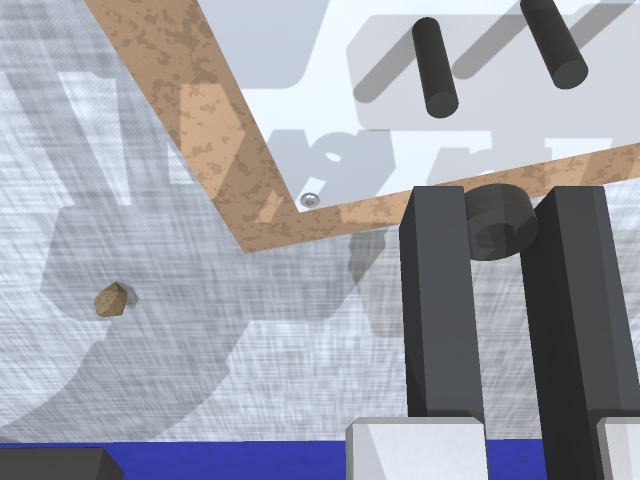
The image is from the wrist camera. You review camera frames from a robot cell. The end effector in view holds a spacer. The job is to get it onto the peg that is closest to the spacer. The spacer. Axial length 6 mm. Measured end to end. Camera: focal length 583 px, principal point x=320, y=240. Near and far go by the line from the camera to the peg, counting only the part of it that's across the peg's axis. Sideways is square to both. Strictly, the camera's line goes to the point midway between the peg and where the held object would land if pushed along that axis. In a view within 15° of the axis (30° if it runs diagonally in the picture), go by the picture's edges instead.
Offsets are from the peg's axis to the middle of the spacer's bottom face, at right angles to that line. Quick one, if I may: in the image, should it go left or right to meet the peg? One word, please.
left
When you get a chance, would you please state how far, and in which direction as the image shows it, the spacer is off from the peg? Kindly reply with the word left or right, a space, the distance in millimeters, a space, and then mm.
right 4 mm
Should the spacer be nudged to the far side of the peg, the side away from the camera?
No
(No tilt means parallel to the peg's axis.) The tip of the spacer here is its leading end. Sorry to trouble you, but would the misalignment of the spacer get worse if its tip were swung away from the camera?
No
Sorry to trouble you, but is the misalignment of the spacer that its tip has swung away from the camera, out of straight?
No
